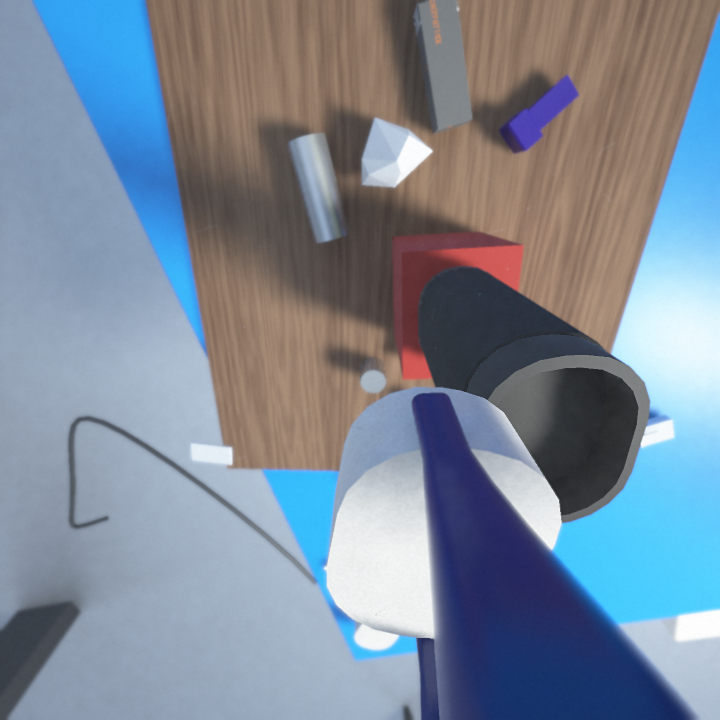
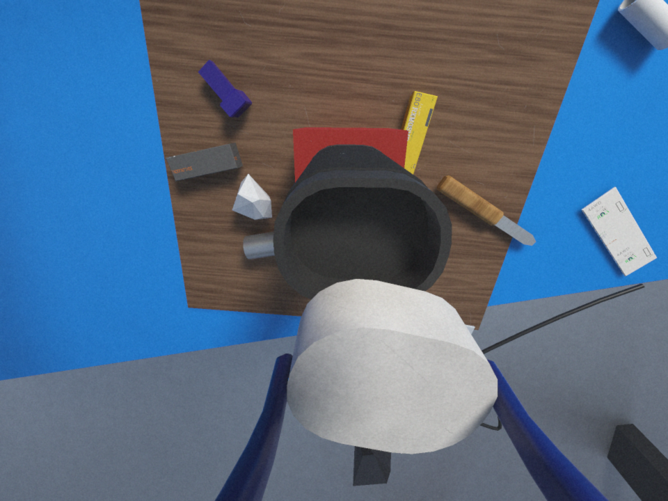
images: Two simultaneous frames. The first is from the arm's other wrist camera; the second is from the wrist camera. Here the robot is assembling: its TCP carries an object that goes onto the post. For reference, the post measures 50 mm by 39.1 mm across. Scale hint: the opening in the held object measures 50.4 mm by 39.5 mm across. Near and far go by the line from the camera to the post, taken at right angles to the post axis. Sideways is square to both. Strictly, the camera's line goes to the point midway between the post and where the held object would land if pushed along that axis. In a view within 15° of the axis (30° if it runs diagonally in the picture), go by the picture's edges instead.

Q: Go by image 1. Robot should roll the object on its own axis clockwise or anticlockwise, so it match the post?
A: anticlockwise
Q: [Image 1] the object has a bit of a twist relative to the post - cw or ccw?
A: cw
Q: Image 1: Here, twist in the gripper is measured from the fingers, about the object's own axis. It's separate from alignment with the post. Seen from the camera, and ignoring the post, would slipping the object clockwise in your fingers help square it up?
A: No
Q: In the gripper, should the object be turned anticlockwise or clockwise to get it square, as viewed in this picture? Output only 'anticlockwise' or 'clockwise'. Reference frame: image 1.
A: anticlockwise
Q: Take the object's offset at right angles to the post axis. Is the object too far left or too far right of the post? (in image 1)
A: left
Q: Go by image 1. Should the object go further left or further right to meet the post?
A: right
